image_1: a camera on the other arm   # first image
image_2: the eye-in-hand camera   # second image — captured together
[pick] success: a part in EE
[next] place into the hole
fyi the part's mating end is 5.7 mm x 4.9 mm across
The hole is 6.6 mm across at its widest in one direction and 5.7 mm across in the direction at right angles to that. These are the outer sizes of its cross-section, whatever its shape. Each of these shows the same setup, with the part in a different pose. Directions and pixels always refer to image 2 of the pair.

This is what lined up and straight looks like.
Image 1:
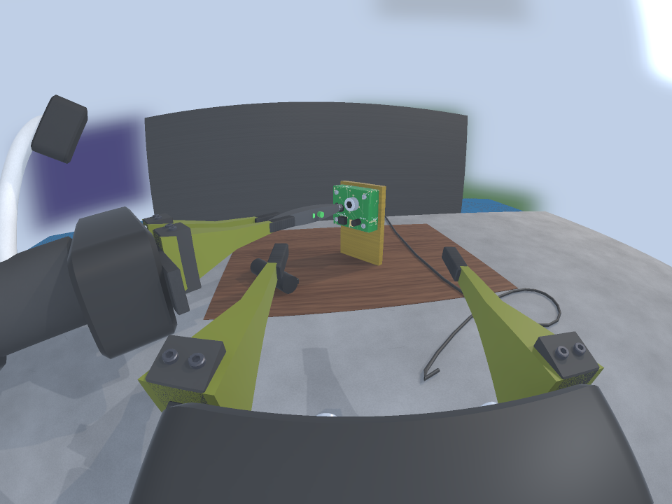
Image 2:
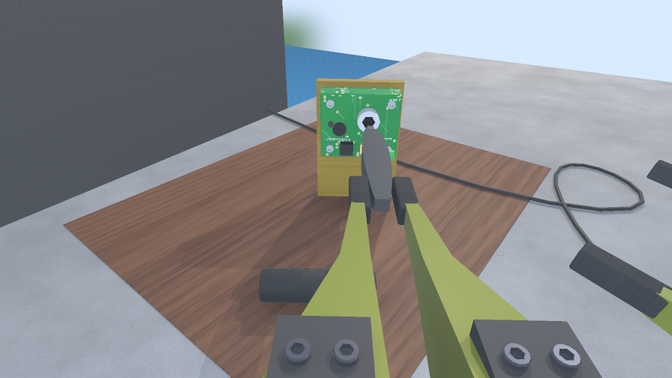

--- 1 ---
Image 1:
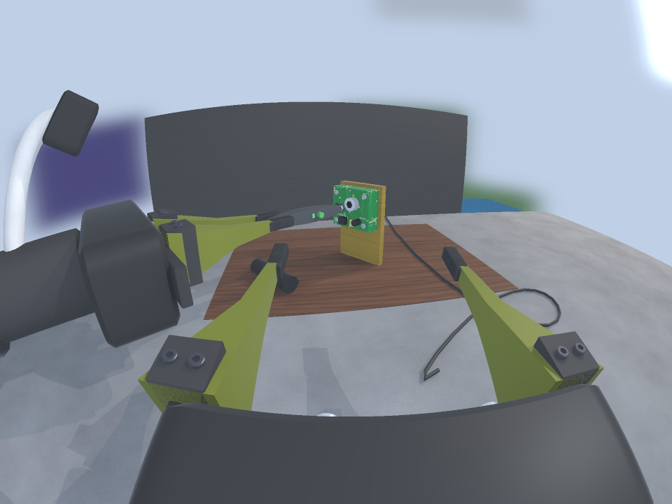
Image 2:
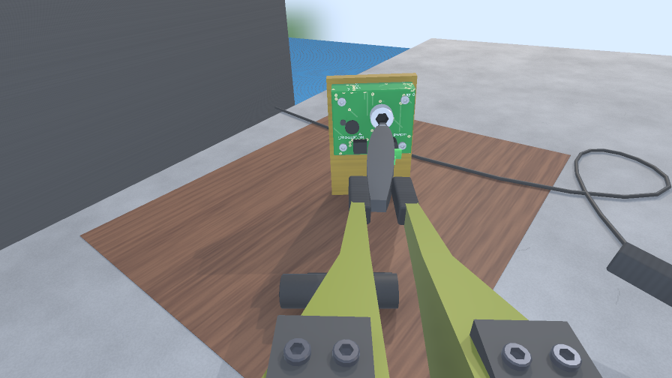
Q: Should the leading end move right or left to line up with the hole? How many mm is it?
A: Right, 0.7 mm

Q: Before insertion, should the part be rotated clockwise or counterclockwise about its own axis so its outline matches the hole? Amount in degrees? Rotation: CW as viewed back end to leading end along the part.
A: 0°

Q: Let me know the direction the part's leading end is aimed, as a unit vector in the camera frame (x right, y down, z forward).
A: [0.12, -0.53, 0.84]

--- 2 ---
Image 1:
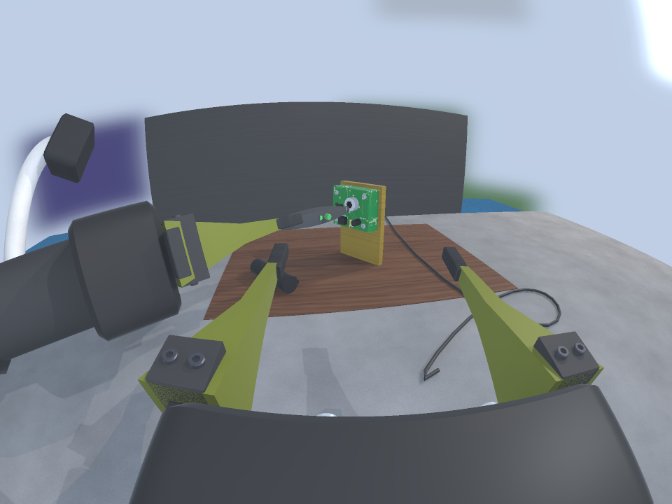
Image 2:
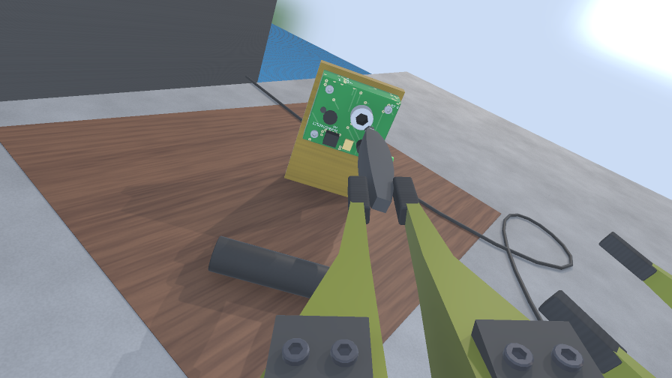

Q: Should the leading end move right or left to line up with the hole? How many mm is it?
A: Left, 3.1 mm

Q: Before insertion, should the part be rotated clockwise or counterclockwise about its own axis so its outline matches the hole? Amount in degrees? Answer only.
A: Counterclockwise, 1°

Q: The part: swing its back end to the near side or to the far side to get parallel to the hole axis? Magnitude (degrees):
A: 0°

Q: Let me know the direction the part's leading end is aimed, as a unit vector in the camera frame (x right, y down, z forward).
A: [0.02, -0.50, 0.87]

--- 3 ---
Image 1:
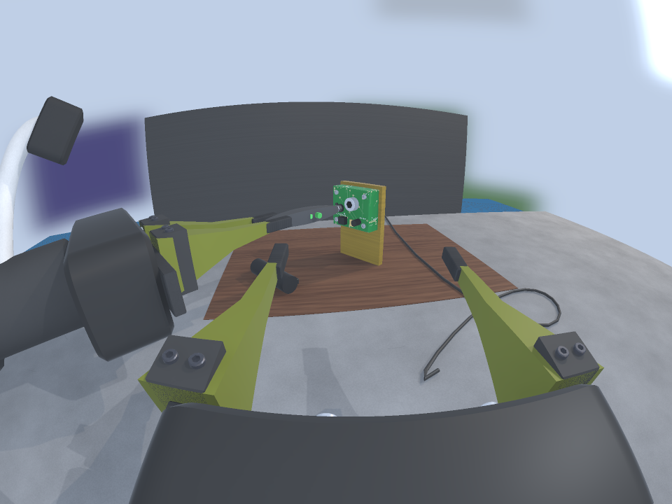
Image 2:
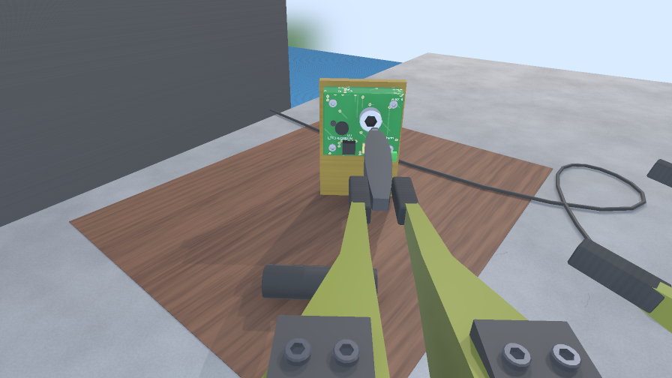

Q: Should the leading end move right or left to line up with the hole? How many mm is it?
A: Left, 1.0 mm

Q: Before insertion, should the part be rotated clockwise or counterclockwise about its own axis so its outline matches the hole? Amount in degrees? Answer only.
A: Clockwise, 1°

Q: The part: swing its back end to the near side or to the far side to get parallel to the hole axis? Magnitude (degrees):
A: Far side, 1°

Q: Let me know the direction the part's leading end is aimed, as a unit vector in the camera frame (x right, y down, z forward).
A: [0.06, -0.49, 0.87]

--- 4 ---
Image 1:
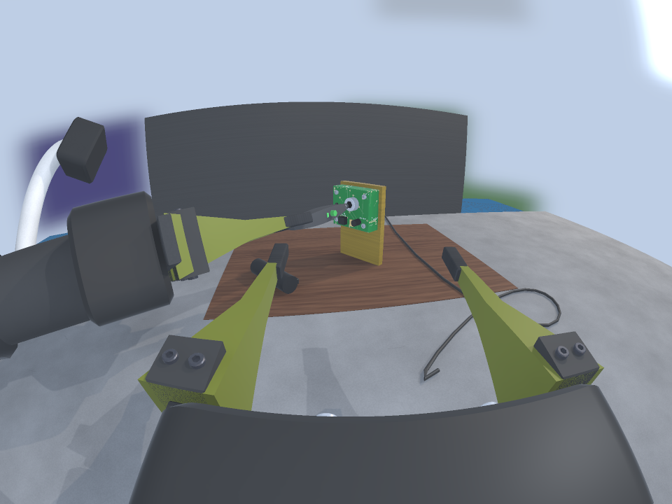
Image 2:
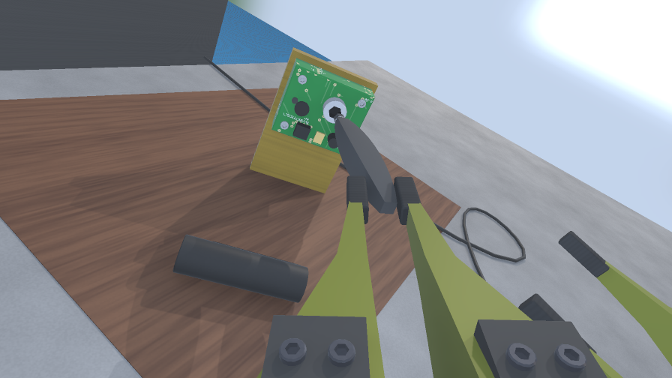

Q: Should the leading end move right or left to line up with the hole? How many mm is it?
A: Left, 1.2 mm

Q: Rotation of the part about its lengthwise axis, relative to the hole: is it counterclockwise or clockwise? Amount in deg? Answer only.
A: Counterclockwise, 8°

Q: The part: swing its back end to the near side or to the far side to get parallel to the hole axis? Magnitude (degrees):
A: Near side, 6°

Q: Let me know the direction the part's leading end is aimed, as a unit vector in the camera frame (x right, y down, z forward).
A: [-0.24, -0.59, 0.77]
